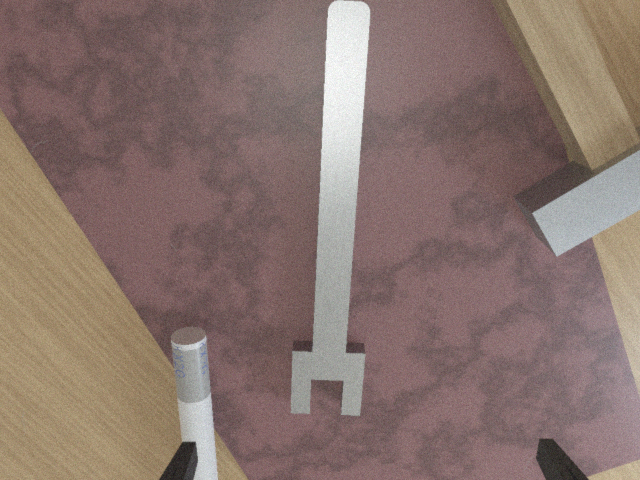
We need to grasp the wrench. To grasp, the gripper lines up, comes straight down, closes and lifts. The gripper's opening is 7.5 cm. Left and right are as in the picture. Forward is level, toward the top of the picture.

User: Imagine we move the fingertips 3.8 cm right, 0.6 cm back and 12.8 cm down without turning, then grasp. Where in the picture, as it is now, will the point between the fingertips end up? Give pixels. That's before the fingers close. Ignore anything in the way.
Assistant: [427, 250]

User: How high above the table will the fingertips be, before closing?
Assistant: 0.4 cm

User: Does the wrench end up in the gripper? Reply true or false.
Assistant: false

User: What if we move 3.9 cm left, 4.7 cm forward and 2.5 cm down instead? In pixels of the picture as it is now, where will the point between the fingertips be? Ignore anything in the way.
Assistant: [195, 212]

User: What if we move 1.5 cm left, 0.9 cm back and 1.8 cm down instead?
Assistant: [302, 425]

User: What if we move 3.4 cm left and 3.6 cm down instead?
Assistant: [237, 357]

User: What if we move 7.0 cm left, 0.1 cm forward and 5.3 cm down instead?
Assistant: [127, 324]

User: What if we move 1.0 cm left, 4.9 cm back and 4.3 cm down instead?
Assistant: [320, 471]
